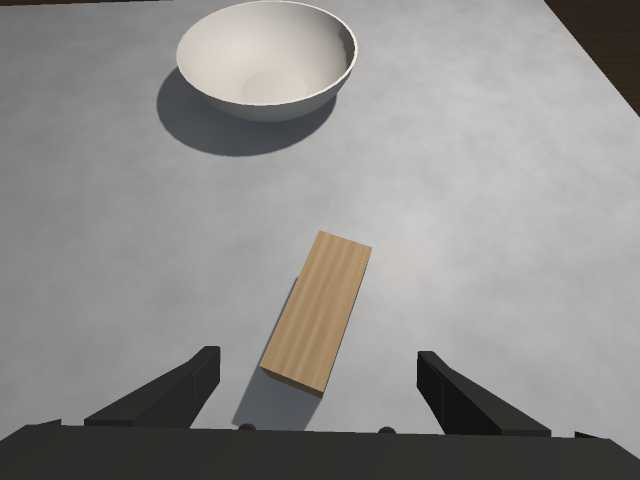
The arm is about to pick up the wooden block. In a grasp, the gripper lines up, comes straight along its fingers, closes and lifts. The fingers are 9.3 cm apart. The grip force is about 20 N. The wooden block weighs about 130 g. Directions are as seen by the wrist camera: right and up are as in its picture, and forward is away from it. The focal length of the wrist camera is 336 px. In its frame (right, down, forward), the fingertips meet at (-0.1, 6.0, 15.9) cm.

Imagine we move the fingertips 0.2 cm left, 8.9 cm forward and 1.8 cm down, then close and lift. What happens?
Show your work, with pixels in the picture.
Open fingertips: (253, 343) and (379, 346)
Their height above the table: 1.5 cm
Way in: clear.
The fingers overlap it by 4.1 cm from their tips.
Width at the pads: 5.1 cm
Once gripped, the pads press on it head-on.
Weight: about 130 g
Center of mass: (320, 311)
The pads can hold that.
Answer: It's held firmly, and lifts cleanly.

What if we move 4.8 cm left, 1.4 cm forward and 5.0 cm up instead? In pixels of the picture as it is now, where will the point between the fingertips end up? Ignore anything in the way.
(224, 258)

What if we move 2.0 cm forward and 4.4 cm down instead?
(318, 436)

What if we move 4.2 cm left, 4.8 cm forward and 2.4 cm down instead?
(250, 376)

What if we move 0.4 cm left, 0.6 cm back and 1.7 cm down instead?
(309, 409)
